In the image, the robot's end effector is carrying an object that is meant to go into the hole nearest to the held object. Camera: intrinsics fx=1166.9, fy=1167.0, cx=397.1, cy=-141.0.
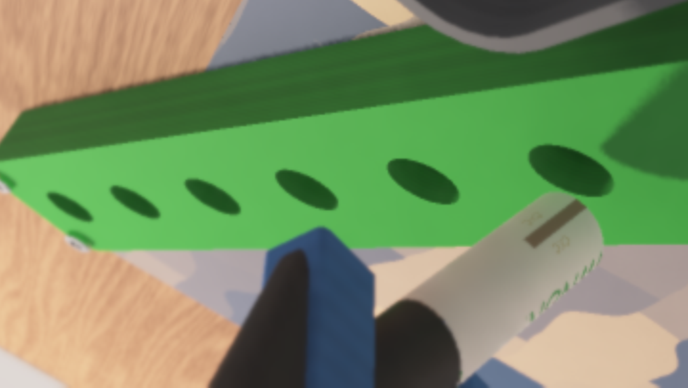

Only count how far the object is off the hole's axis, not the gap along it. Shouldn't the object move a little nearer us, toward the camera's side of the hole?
No
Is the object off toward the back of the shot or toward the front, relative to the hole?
Toward the front
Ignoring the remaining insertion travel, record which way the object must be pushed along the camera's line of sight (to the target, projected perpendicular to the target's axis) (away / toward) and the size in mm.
Away, 3 mm
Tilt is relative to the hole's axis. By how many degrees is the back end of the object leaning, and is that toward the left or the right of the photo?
21°, toward the left.
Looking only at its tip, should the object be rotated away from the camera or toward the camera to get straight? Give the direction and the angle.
Toward the camera, 27°
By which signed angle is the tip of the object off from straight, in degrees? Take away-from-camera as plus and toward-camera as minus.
+27°
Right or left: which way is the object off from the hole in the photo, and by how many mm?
Right, 2 mm
